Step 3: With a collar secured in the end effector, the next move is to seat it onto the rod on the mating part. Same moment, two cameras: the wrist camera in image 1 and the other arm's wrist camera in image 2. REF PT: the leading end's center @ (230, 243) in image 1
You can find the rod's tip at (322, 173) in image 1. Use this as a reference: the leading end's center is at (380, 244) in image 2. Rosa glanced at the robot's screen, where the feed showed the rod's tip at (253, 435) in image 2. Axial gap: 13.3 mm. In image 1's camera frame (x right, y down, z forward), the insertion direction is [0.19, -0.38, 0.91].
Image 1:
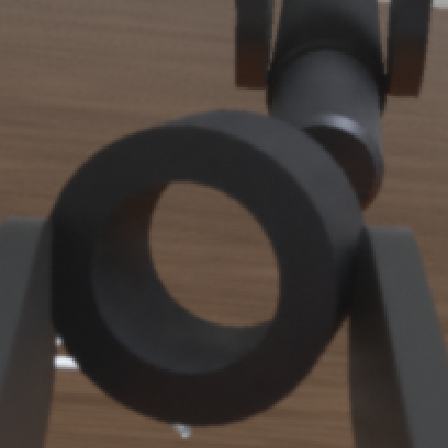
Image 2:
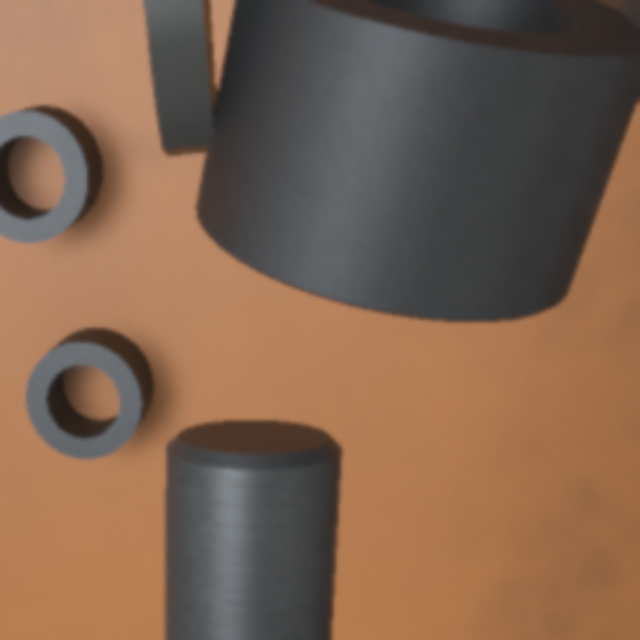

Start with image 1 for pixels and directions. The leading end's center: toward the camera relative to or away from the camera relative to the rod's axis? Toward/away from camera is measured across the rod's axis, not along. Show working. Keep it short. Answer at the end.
Image 1: leading end at (230, 243), rod at (322, 173)
Image 2: leading end at (380, 244), rod at (253, 435)
Let g be the gap along the axis, d the offset away from image 1's camera, and s the offset to the right in image 1
s ≈ -8.4 mm
In image 1 it looks 7.4 mm out along the axis: 0.38 g + 0.92 d + 0.08 s = 7.4
In image 2 it looks 13.6 mm out along the axis: 0.97 g + 0.23 d + 0.01 s = 13.6
Solving: g = 13.3 mm, d = 3.3 mm
Final answer: Away
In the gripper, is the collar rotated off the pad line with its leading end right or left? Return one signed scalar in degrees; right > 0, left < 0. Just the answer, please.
+16
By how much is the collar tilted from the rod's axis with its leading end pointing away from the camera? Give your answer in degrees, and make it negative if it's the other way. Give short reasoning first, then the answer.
Leading end at (230, 243)
10 mm back along its center line: (203, 263)
If it were straight, that would be at (221, 289)
The difference has a component of 21.0 px toward the camera
At about 9.58 px/mm, that's 21.0 / 9.58 = 2.2 mm
Its rear end leans asin(2.2 / 10) = 13° that way, so its leading end points away from the camera
Final answer: +13
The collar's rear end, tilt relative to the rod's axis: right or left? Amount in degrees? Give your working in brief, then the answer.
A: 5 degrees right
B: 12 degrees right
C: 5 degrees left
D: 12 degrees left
Leading end at (230, 243)
10 mm back along its center line: (203, 263)
If it were straight, that would be at (221, 289)
The difference has a component of 21.3 px left
At about 10.88 px/mm, that's 21.3 / 10.88 = 2.0 mm
Its rear end leans asin(2.0 / 10) = 12° that way, so its leading end points right
Final answer: D
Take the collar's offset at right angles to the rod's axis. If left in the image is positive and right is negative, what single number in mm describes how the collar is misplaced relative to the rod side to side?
+8.4 mm
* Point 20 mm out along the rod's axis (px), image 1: (318, 254)
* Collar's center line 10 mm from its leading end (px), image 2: (419, 99)
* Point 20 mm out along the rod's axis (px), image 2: (262, 147)
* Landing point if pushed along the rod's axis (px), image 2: (369, 428)
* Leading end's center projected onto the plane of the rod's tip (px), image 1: (241, 191)
